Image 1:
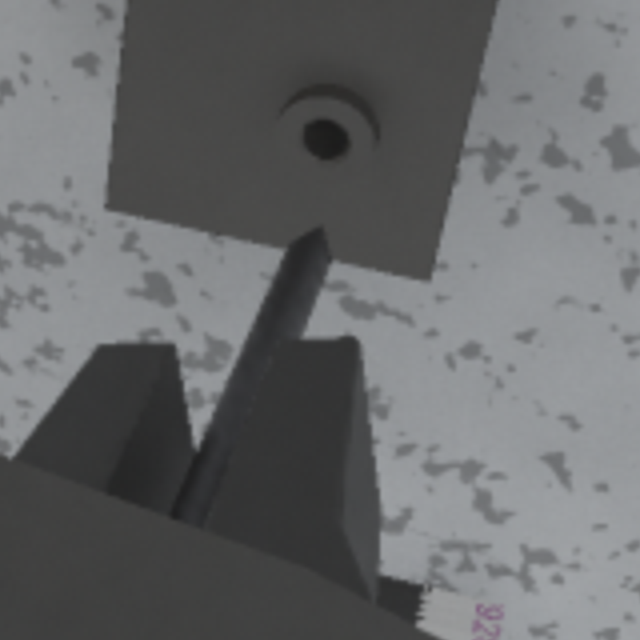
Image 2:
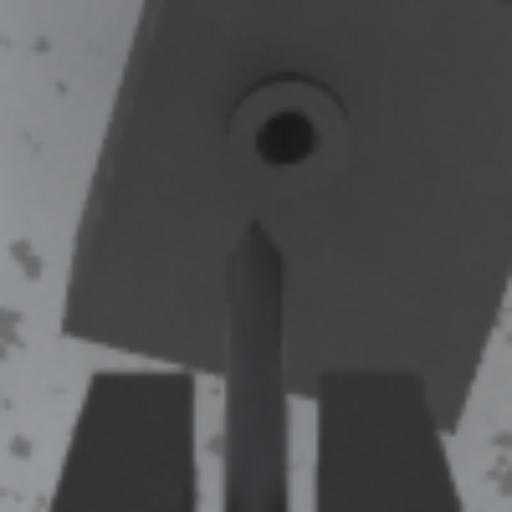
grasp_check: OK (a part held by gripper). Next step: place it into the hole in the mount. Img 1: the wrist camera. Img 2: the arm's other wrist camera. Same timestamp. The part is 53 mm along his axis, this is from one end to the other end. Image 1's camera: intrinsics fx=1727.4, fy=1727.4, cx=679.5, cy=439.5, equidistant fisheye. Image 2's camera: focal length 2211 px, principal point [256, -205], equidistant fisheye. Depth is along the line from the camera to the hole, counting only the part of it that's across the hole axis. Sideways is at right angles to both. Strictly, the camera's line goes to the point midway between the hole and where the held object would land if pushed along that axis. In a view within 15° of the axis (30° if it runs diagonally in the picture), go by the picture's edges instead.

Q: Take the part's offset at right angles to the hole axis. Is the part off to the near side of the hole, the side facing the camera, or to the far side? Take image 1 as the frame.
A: near

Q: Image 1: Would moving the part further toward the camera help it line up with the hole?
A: No

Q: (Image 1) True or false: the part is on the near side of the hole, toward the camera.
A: True

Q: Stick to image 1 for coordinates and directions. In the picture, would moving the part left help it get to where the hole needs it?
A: Yes

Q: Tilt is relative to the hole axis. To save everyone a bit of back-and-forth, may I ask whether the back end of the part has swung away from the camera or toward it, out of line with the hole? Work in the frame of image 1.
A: Toward

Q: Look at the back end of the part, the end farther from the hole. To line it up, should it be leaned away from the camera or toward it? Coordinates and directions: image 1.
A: Away

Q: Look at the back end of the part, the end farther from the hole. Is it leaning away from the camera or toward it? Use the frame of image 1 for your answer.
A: Toward it
